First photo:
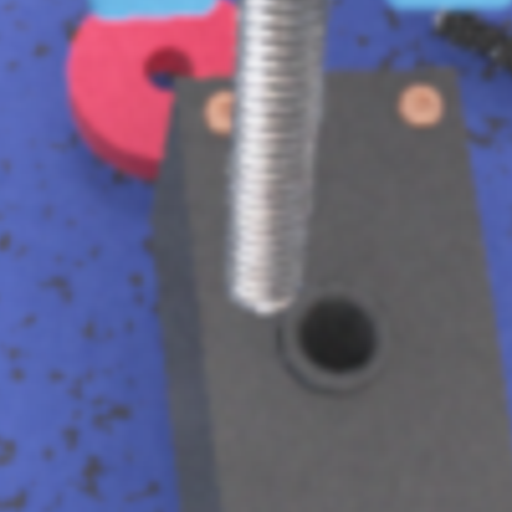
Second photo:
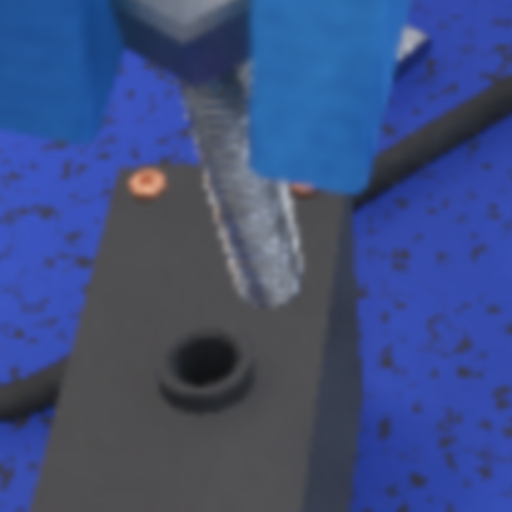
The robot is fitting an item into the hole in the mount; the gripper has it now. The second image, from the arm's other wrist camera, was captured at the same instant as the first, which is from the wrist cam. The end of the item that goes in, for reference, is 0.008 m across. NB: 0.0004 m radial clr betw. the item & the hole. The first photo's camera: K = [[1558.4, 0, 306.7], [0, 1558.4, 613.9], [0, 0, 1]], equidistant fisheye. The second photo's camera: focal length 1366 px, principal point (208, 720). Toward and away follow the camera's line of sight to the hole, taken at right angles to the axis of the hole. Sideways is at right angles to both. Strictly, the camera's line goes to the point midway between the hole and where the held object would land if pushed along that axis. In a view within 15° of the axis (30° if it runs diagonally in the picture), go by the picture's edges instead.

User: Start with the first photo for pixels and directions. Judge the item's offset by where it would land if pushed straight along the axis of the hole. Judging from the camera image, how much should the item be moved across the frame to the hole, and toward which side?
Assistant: 9.6 mm toward the right
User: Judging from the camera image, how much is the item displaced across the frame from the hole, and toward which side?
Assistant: 9.6 mm toward the left
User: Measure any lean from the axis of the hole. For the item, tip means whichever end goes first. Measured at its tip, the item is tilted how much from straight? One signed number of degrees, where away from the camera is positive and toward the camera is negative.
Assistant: -19°
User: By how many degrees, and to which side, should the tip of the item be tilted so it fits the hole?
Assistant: 14° to the left
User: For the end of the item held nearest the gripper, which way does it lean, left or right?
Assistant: left
